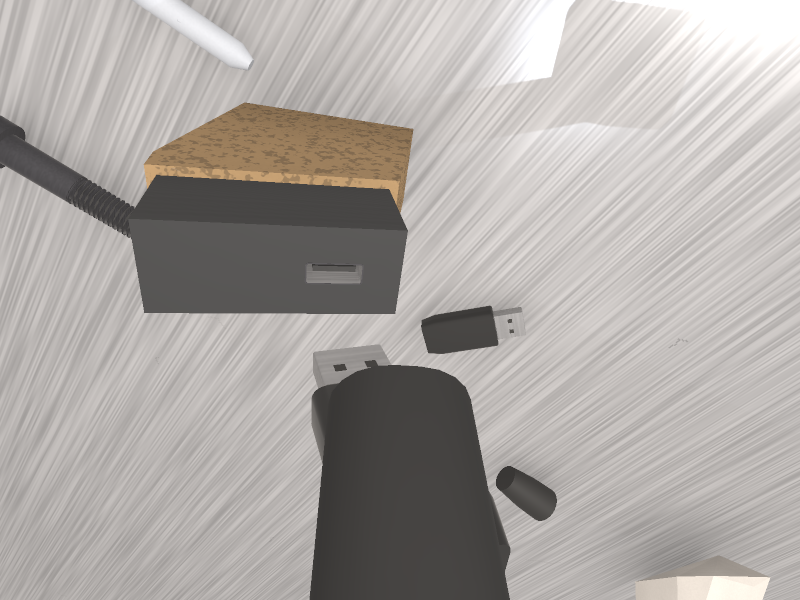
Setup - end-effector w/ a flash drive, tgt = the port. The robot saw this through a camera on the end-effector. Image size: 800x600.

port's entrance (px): [334, 274]
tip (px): [346, 357]
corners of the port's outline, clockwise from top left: [306, 263], [362, 265], [360, 283], [306, 282]
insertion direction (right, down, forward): [-0.18, -0.55, 0.82]
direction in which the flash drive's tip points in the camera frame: [-0.33, -0.46, 0.83]
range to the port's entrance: 11.3 cm
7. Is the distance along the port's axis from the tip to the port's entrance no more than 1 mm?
no
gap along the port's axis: 29 mm
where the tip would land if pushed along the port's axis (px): [334, 274]
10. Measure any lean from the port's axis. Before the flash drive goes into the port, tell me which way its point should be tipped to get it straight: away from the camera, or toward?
Toward
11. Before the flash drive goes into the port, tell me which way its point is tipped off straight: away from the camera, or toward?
Away
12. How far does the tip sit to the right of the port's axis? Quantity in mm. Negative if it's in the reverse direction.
0
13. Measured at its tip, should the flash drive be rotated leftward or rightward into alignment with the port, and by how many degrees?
Rightward, 9.3°
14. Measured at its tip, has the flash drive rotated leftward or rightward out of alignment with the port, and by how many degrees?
Leftward, 9.3°
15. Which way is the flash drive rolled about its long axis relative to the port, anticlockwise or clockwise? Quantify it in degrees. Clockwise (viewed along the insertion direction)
anticlockwise, 1.1 deg
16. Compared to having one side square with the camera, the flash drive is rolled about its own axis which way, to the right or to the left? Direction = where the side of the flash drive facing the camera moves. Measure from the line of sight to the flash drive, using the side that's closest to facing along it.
right
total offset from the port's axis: 0 mm
